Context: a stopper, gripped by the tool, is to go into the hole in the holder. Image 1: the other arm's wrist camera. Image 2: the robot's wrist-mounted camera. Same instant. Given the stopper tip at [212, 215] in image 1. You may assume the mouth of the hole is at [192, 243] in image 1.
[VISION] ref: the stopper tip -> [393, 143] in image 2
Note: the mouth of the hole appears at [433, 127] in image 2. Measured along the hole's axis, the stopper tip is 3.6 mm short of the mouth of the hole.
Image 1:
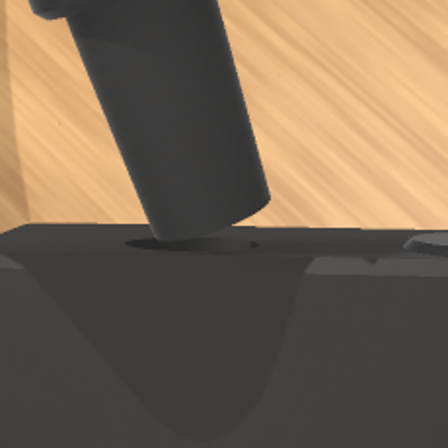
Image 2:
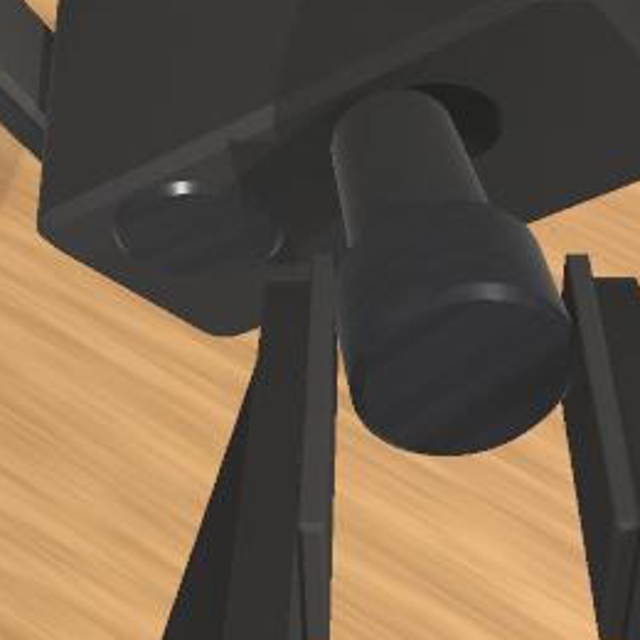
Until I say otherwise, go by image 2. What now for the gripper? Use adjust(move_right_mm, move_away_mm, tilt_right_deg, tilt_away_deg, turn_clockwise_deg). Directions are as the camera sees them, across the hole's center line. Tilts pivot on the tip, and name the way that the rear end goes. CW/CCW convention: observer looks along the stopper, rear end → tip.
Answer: adjust(4.5, 2.3, -9, 20, 0)
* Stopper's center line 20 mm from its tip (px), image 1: [150, 33]
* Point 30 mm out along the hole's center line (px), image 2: [446, 364]
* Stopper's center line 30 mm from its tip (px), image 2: [448, 319]
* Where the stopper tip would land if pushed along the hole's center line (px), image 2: [392, 116]
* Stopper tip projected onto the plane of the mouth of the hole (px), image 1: [212, 248]
